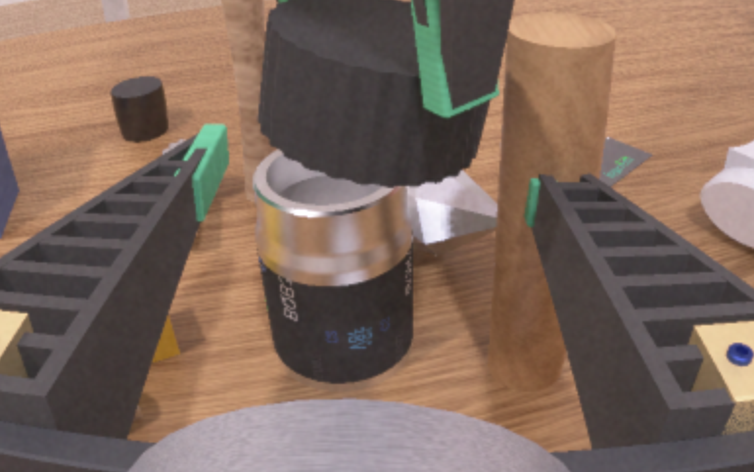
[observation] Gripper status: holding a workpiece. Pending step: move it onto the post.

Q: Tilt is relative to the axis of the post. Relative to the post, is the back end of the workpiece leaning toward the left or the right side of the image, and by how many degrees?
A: Toward the right side, 11 degrees

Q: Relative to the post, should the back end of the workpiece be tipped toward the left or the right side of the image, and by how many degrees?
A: Toward the left side, 11 degrees

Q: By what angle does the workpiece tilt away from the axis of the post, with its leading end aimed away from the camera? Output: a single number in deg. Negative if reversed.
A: 1

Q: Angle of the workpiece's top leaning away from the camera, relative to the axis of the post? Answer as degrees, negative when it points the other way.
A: -1

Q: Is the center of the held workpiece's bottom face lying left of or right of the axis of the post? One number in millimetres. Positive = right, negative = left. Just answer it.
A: 10

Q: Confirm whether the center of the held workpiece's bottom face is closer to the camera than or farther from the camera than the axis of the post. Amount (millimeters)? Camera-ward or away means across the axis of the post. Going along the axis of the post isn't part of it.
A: closer, 33 mm
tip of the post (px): [328, 170]
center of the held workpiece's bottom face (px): [368, 127]
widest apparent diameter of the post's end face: 148 px
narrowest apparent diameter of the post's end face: 75 px
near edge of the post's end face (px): [329, 211]
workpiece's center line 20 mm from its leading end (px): [383, 41]
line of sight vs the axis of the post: 60°
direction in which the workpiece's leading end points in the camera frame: [-0.15, 0.87, 0.47]
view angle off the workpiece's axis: 63°
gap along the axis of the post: 29 mm
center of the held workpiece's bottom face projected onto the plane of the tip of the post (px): [373, 235]
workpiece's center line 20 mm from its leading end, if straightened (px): [364, 40]
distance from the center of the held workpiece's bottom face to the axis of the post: 34 mm
